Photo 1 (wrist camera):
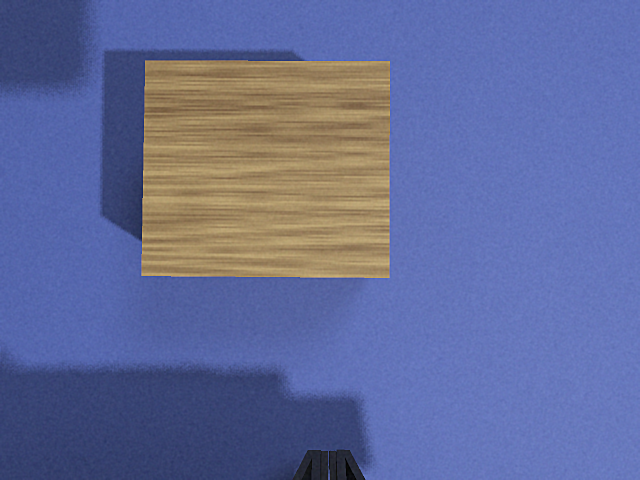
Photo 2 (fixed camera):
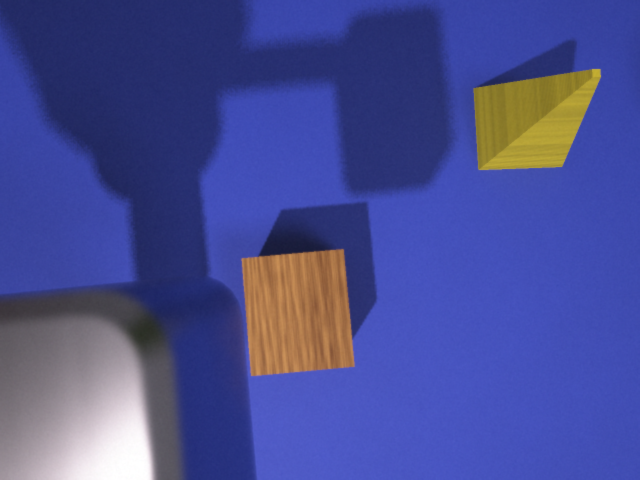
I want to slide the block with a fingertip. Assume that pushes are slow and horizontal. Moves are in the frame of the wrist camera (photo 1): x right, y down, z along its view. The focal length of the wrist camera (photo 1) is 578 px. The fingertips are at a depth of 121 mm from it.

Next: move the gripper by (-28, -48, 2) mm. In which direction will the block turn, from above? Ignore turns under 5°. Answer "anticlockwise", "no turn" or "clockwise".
clockwise

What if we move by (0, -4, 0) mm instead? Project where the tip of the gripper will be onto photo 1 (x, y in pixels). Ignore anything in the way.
(328, 441)

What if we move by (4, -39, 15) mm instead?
(346, 269)

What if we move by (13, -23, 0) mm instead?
(389, 347)
